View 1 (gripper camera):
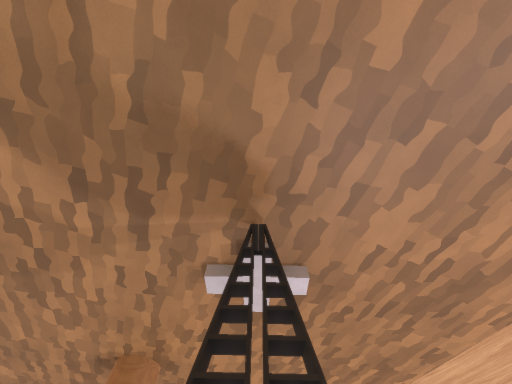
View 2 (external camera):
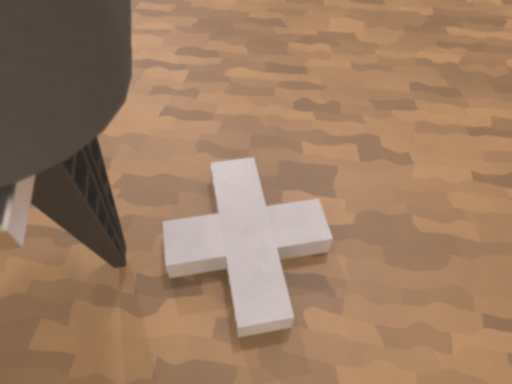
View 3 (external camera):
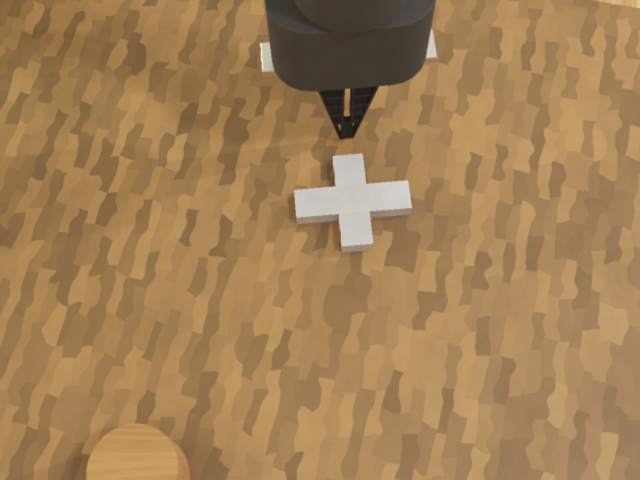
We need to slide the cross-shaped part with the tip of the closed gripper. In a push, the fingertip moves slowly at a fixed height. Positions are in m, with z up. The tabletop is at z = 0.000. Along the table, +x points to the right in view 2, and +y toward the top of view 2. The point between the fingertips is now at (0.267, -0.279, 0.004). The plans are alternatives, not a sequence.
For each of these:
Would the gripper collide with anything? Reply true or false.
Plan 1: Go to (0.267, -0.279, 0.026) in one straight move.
false
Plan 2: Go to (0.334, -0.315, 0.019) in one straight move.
true
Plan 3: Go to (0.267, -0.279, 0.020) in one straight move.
false
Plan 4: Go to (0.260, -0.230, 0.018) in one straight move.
false
